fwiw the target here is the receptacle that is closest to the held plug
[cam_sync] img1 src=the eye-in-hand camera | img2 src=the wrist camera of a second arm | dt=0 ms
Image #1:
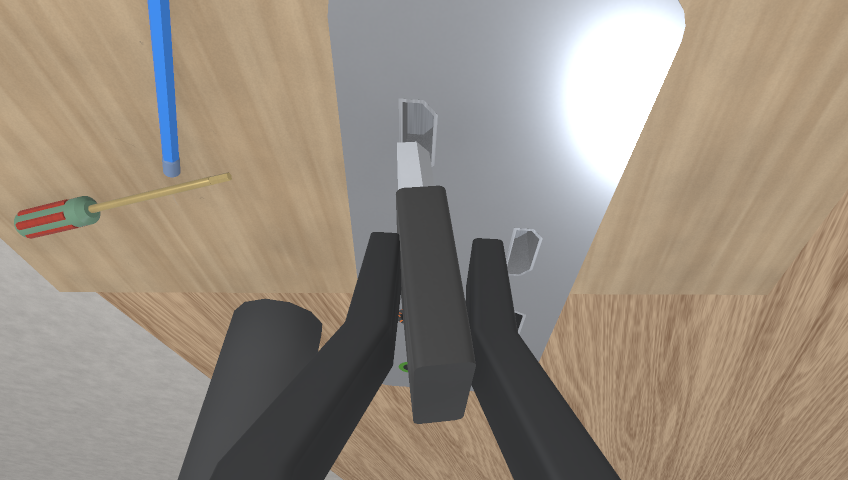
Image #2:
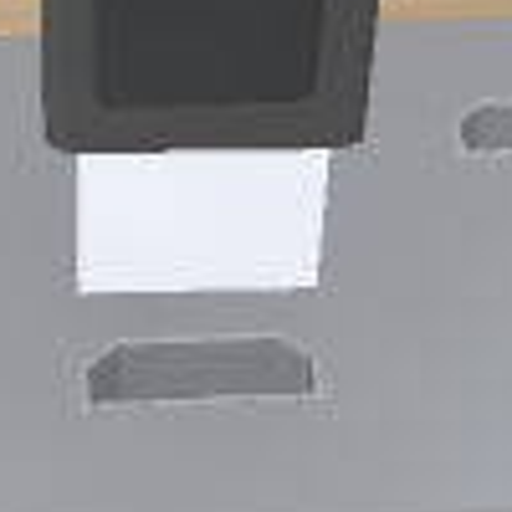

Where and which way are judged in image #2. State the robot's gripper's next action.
Swing the held plug's rear end 10 degrees nearer to the camera, pivoting on its tip. Move the held plug 0.8 mm to the right. Then guide it straight in.
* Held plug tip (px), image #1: [412, 176]
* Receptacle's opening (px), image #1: [417, 139]
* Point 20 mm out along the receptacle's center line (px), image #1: [411, 197]
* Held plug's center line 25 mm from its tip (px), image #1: [424, 263]
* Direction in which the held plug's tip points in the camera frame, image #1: [-0.12, -0.80, 0.59]
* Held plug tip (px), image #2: [194, 270]
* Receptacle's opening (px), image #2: [200, 369]
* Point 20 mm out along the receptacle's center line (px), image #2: [204, 221]
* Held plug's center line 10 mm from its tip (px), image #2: [198, 178]
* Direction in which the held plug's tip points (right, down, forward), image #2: [-0.03, 0.76, 0.65]
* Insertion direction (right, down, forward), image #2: [-0.01, 0.64, 0.77]
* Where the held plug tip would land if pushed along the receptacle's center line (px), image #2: [191, 371]
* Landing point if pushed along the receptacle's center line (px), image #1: [417, 137]
